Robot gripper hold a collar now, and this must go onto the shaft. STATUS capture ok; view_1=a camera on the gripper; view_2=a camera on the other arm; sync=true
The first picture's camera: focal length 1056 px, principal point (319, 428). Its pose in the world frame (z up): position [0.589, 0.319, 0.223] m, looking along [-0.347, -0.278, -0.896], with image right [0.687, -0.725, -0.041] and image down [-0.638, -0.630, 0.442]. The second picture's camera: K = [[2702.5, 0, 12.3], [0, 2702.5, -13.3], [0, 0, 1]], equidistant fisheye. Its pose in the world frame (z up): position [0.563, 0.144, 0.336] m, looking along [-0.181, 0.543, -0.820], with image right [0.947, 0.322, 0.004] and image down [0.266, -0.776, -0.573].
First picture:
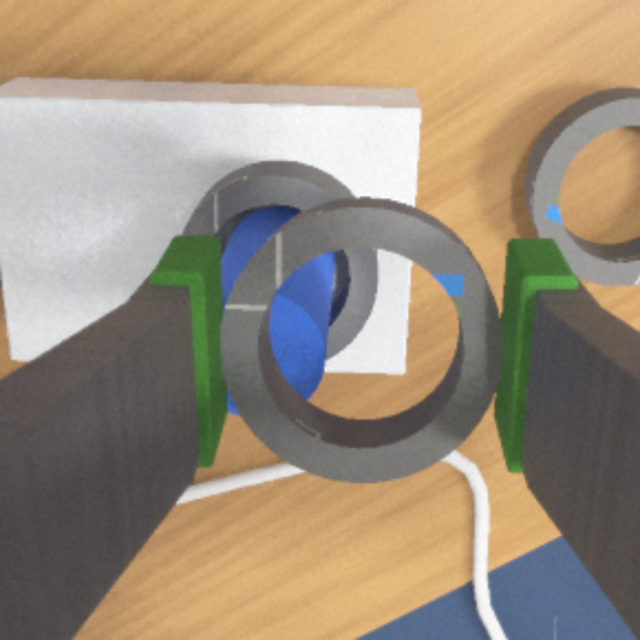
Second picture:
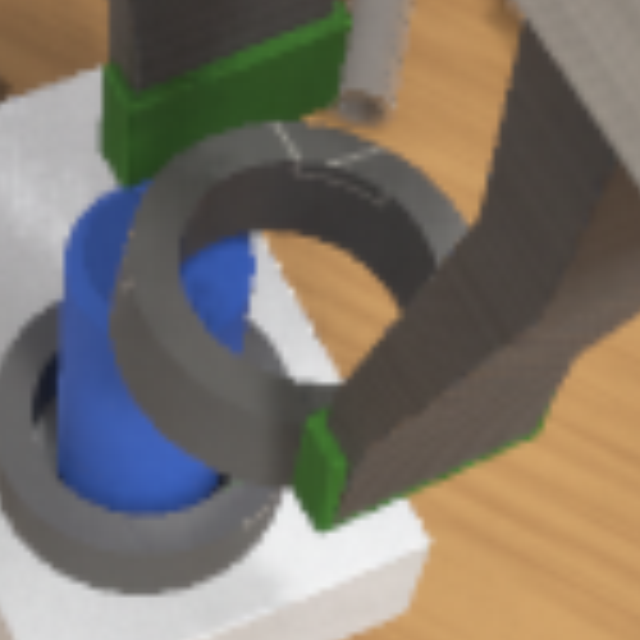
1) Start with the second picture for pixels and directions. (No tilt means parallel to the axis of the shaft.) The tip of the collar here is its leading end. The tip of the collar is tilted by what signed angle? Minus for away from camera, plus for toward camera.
+6.0°
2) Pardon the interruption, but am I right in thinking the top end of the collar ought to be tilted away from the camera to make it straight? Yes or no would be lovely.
No
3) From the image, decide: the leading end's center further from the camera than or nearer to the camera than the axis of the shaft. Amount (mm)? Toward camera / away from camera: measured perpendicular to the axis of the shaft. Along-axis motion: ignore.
Nearer, 10 mm
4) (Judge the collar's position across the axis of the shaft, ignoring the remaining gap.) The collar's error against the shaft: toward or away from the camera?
Toward
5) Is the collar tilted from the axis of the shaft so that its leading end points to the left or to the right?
Left
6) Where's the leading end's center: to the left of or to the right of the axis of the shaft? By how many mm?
Right, 15 mm
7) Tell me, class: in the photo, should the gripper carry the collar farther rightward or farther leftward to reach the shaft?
It should carry it farther leftward.
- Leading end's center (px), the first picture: (363, 329)
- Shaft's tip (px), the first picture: (255, 361)
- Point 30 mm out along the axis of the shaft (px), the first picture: (232, 453)
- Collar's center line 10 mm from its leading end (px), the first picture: (361, 345)
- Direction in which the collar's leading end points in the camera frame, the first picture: [0.07, -0.31, 0.95]
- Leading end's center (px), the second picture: (284, 337)
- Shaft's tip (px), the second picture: (160, 253)
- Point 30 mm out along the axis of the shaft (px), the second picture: (175, 108)
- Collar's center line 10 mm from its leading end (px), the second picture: (303, 286)
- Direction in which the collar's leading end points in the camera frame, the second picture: [-0.12, 0.64, 0.76]
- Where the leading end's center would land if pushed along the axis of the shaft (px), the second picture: (281, 349)
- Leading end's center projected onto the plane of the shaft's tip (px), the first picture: (363, 322)
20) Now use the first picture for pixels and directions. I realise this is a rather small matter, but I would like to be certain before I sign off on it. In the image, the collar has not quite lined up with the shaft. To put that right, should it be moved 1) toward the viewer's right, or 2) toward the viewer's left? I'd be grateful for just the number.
2
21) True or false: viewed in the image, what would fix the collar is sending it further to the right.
False
